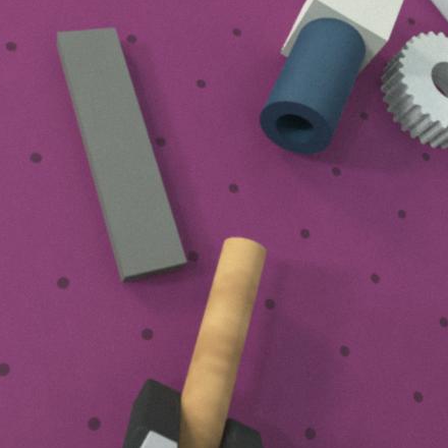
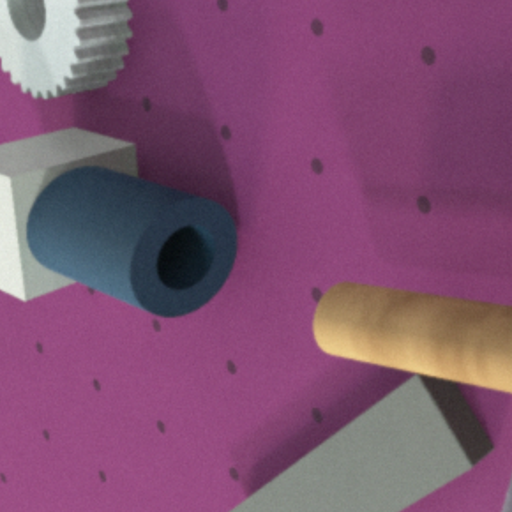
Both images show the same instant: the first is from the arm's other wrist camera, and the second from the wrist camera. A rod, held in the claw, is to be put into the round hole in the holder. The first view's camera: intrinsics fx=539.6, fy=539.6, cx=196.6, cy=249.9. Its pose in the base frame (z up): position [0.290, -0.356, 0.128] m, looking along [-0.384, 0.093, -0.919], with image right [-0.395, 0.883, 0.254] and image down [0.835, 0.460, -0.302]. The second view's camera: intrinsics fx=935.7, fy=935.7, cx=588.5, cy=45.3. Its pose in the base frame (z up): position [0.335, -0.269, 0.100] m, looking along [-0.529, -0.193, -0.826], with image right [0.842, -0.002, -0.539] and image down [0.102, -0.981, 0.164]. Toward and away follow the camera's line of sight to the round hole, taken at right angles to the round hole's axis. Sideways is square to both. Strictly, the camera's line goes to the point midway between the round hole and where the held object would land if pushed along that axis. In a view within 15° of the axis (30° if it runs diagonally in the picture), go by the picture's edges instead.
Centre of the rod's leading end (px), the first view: (245, 247)
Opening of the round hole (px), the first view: (295, 128)
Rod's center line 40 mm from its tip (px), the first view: (201, 415)
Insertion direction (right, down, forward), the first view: [0.40, -0.83, 0.38]
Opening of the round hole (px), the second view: (186, 257)
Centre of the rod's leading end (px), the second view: (341, 317)
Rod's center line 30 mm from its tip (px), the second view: (501, 346)
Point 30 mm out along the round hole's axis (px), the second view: (307, 301)
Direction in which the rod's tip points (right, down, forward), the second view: [-0.83, 0.04, 0.55]
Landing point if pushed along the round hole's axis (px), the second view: (180, 258)
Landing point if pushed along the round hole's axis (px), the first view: (297, 127)

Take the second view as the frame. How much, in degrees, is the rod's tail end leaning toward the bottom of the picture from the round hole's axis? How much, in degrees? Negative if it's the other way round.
-7

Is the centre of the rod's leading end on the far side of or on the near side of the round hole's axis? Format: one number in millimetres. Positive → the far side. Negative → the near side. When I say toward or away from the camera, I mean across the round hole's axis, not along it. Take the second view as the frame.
-1

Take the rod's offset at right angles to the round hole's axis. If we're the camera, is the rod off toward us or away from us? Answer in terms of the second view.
toward us

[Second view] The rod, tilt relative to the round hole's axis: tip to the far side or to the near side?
Far side

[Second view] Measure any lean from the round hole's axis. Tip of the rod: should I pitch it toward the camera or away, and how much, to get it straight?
Toward, 5°
